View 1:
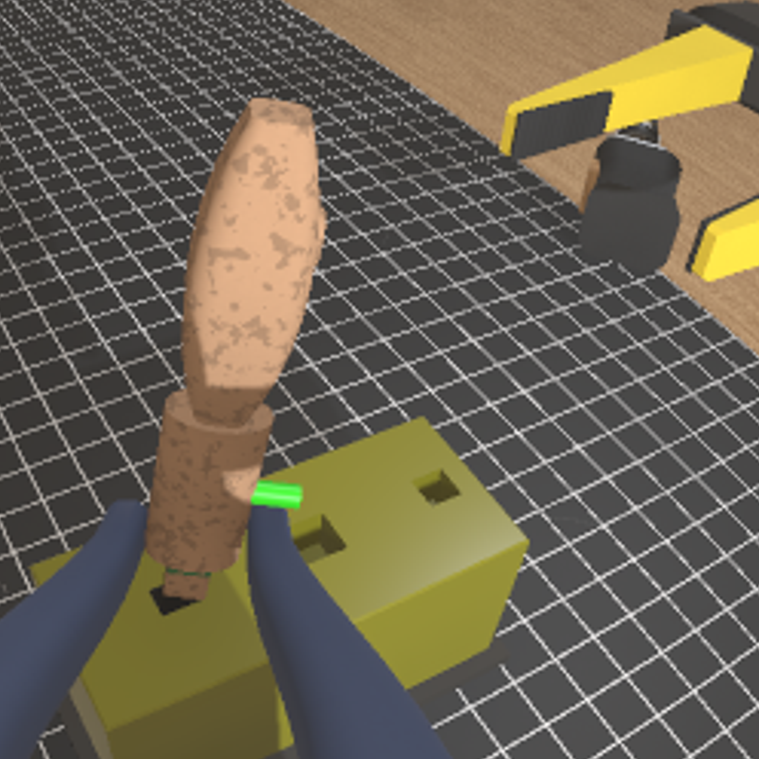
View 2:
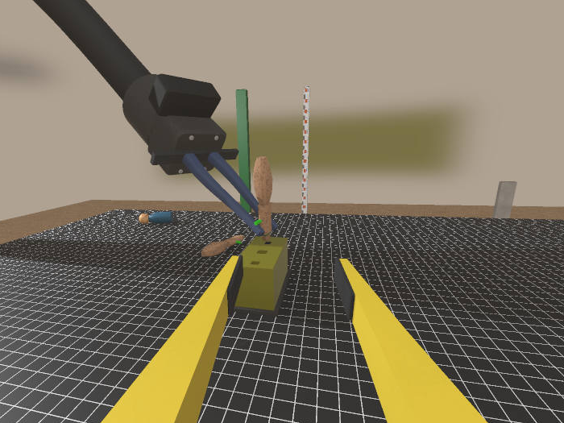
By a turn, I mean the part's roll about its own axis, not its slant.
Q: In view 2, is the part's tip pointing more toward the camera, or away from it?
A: Away
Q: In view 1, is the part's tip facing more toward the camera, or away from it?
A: Away
